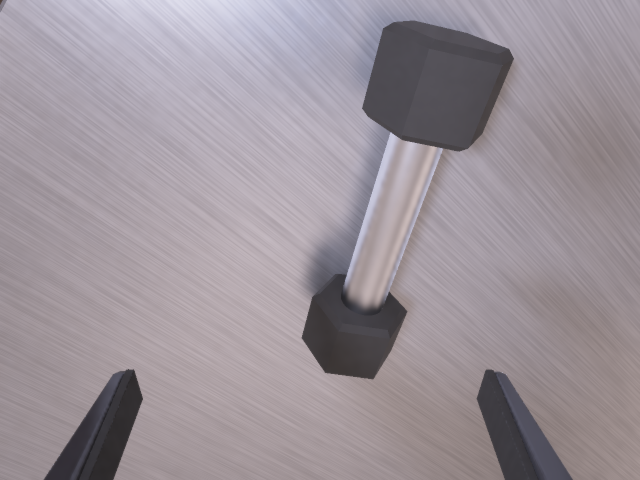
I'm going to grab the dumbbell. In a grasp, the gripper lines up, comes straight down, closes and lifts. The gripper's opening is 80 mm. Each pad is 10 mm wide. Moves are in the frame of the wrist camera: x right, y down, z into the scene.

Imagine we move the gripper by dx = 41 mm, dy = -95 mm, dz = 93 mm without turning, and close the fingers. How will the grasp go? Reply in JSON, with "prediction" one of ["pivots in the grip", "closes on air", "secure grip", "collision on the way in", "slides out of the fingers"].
{"prediction": "pivots in the grip"}

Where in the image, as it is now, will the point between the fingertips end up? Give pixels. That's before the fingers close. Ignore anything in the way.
(410, 99)

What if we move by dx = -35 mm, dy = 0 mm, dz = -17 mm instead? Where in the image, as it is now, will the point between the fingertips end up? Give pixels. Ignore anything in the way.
(132, 410)

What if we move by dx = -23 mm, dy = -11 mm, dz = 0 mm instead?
(214, 336)

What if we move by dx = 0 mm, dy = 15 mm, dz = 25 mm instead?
(312, 409)

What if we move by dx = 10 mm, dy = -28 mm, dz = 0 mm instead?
(353, 264)

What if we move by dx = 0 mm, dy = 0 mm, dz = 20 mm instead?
(312, 361)

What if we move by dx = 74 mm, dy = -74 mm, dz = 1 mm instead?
(626, 70)

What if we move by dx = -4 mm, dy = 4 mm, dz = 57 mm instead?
(303, 346)
